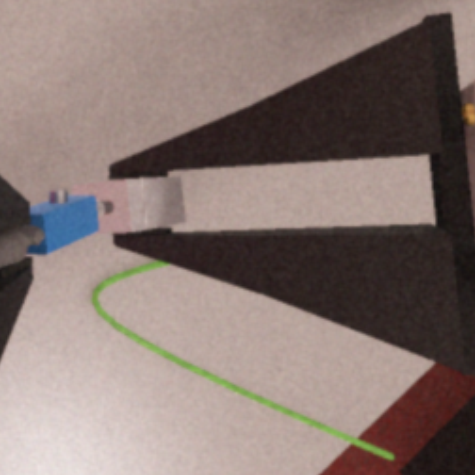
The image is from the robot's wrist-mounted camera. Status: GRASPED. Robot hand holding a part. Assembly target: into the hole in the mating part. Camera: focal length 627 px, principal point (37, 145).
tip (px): (92, 208)
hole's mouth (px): (100, 207)
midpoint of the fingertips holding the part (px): (15, 239)
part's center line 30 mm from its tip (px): (27, 233)
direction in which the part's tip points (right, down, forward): [0.57, -0.11, 0.82]
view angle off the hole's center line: 35°
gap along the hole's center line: 9.1 mm
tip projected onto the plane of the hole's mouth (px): (111, 206)
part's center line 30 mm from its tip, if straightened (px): (16, 217)
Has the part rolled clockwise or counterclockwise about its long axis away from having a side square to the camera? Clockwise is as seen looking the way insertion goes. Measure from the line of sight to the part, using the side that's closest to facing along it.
clockwise
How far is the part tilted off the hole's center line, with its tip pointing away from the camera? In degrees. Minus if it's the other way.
5
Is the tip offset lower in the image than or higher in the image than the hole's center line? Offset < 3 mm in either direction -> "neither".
neither
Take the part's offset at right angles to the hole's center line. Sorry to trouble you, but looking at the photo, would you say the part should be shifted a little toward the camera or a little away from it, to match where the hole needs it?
away
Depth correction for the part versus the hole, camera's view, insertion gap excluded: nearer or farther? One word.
farther
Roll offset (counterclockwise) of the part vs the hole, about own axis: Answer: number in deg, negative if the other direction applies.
-5
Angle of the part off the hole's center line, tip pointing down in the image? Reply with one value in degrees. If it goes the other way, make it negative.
-8
